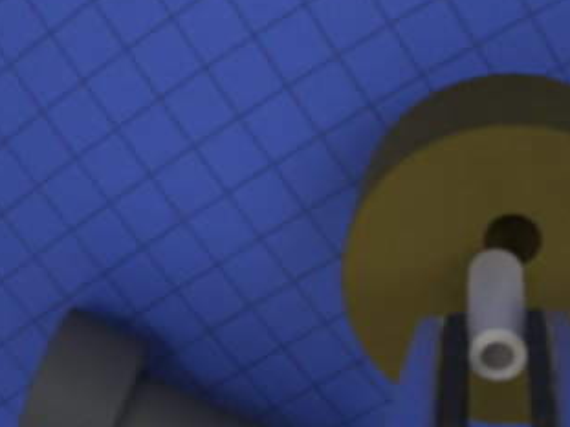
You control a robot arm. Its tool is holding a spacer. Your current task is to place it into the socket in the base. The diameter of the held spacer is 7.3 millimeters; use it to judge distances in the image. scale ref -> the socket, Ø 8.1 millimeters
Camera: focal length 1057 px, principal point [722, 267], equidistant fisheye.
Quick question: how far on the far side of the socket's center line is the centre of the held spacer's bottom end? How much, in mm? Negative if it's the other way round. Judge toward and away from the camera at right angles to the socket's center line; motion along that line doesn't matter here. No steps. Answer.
4.0
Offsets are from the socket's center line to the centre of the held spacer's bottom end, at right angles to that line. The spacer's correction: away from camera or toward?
Toward the camera.
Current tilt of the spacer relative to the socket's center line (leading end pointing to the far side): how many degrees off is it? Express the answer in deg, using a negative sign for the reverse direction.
0
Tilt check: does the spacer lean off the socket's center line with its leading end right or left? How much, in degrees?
1° left
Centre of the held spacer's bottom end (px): [495, 273]
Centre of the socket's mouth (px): [512, 240]
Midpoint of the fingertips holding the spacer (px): [496, 334]
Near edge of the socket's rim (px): [512, 213]
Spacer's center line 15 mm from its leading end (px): [496, 332]
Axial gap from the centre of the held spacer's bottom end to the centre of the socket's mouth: 1.8 mm
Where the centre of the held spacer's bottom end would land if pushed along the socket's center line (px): [495, 266]
